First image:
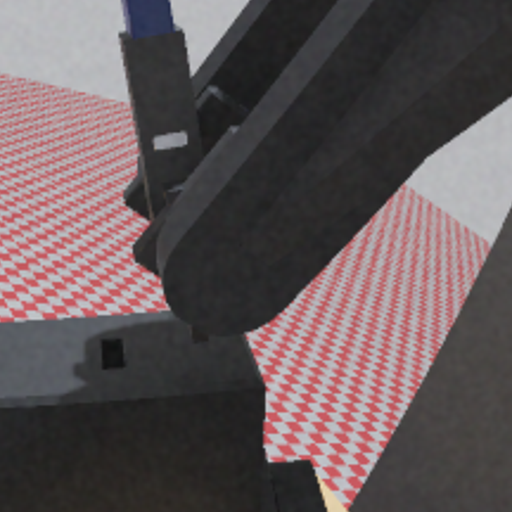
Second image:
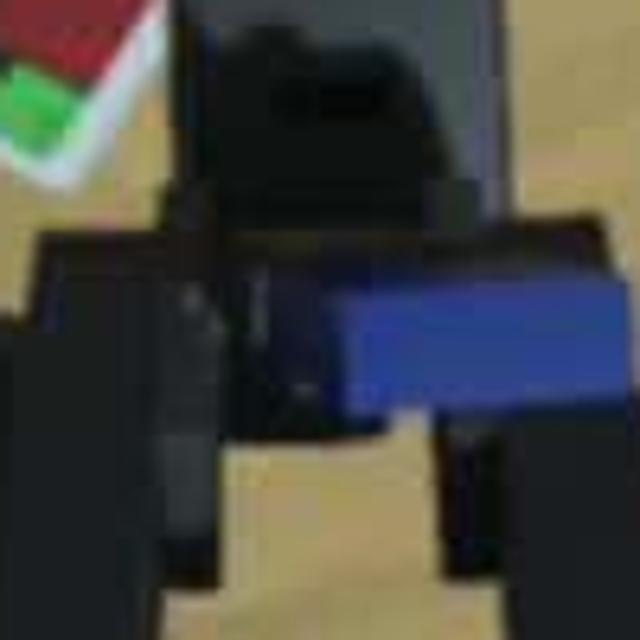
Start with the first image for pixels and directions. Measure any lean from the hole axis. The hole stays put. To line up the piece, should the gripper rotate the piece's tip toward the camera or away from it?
Rotate the tip 3.9° away from the camera.
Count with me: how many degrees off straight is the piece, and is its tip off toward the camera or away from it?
3.9 degrees, toward the camera.
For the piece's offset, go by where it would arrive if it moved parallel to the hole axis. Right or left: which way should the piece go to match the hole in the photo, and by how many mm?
Left, 8 mm
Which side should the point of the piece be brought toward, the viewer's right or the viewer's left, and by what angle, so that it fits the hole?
The viewer's left, 7.0°
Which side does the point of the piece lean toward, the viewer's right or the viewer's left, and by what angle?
The viewer's right, 7.0°
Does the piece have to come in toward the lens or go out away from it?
out
